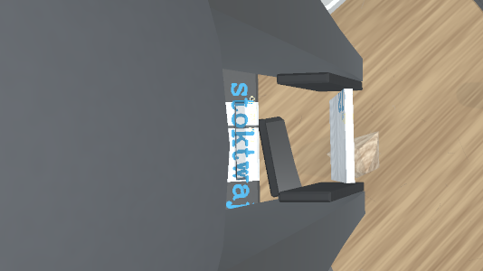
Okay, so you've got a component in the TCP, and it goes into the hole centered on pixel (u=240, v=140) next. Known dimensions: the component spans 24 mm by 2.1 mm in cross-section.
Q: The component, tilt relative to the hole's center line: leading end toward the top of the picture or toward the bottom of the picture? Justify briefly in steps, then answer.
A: Leading end at (333, 140)
30 mm back along its center line: (348, 135)
If it were straight, that would be at (348, 140)
The difference has a component of 4.9 px toward the top of the picture
At about 3.9 px/mm, that's 4.9 / 3.9 = 1.3 mm
Its rear end leans asin(1.3 / 30) = 2° that way, so its leading end points toward the bottom of the picture
Answer: down
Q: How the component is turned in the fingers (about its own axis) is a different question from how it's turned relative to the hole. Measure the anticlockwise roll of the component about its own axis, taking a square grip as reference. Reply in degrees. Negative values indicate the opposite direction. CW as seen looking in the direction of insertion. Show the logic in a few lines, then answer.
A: Across its leading end, its midline runs from (332, 100) to (334, 179)
Square in the fingers, that would run from (332, 100) to (334, 179)
So it's rolled about 0°
Answer: 0
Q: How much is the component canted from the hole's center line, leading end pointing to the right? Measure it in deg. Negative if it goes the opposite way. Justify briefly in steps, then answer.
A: Leading end at (333, 140)
30 mm back along its center line: (348, 135)
If it were straight, that would be at (348, 140)
The difference has a component of 0.2 px to the left
At about 3.92 px/mm, that's 0.2 / 3.92 = 0.1 mm
Its rear end leans asin(0.1 / 30) = 0° that way
Answer: 0
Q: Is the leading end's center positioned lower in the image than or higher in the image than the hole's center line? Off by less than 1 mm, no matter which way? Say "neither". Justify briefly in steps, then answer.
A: Leading end at (333, 140), hole at (240, 140)
Gap along the axis ≈ 15.5 mm
Pushed straight in, it lands at (327, 139)
Its miss has a component of 0.7 px toward the top of the picture
Scale that way ≈ 3.1 px/mm
Offset = 0.7 / 3.1 = 0.2 mm
Answer: neither
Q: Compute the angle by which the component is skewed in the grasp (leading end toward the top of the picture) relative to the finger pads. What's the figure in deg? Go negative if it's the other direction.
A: -2
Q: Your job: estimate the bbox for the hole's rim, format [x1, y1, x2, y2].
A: [234, 101, 245, 180]
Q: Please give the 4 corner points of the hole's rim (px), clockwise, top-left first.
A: (234, 101), (244, 101), (245, 179), (235, 180)
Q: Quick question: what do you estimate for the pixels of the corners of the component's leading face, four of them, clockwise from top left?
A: (329, 100), (336, 100), (338, 179), (331, 179)
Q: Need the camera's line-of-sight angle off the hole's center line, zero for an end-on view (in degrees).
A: 1°
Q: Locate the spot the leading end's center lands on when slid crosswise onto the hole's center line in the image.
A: (238, 141)
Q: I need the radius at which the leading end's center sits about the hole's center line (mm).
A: 27.2 mm
